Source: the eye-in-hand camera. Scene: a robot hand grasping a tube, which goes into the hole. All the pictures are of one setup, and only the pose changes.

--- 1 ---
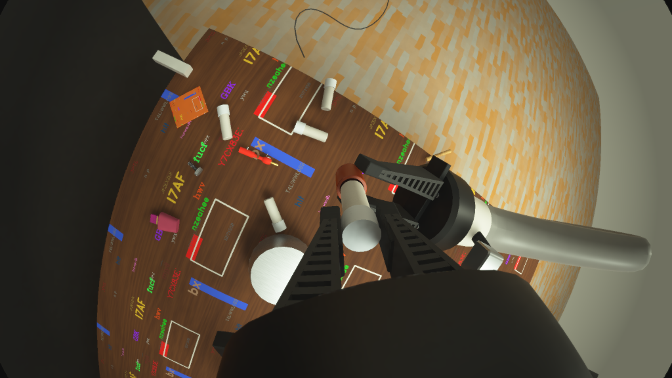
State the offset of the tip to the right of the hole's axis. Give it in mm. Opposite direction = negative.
0
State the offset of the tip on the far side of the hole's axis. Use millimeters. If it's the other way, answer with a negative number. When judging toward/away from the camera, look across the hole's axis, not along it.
0
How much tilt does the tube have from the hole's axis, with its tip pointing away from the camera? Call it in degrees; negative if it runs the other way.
0.0
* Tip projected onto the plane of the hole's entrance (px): [351, 189]
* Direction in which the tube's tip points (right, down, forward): [-0.03, -0.41, 0.91]

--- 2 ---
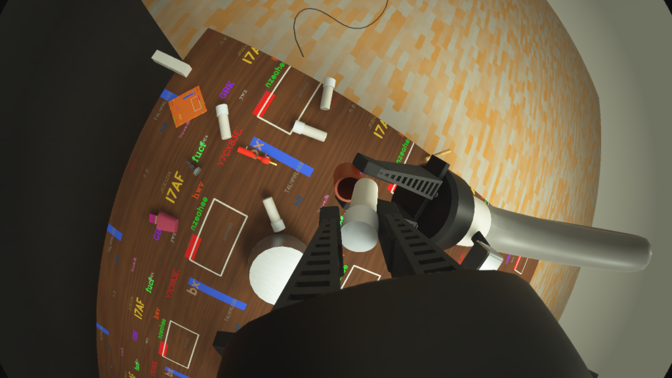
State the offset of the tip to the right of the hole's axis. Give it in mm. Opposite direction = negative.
+11
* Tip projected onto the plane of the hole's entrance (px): [365, 187]
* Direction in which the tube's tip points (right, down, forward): [0.18, -0.45, 0.88]

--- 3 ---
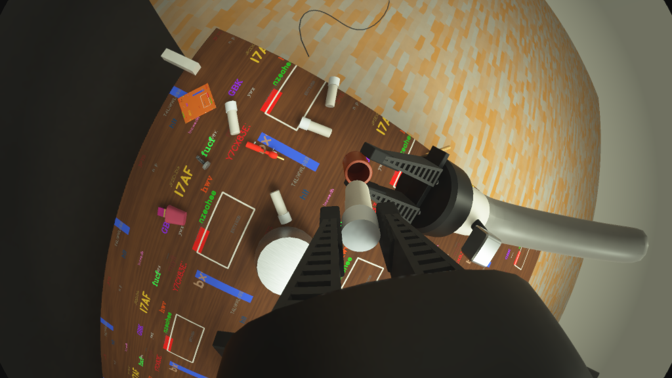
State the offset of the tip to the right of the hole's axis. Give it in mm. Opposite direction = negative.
-5
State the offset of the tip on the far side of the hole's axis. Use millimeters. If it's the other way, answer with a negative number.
+4
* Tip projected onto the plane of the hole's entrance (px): [354, 180]
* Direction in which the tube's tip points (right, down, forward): [0.05, -0.41, 0.91]
